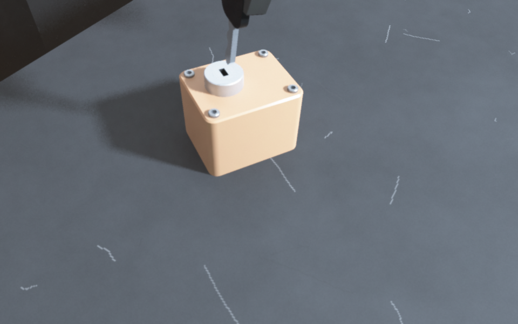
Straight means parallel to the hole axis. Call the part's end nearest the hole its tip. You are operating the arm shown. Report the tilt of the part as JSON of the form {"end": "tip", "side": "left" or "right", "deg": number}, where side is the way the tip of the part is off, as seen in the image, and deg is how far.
{"end": "tip", "side": "left", "deg": 5}

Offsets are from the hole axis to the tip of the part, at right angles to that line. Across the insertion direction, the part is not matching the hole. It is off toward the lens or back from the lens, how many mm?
Toward the lens, 8 mm.

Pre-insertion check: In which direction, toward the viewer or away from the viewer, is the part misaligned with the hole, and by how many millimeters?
Toward the viewer, 8 mm

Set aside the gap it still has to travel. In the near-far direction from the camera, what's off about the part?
It's too near the camera.

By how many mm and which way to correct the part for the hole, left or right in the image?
3 mm left

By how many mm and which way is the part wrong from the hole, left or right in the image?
3 mm right

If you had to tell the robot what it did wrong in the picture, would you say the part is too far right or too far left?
I'd say it's too far right.

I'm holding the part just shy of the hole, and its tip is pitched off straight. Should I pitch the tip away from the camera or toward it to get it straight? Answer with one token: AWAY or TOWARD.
TOWARD

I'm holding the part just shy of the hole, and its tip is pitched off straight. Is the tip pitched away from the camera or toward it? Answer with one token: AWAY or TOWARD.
AWAY

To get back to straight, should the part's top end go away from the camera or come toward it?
Away
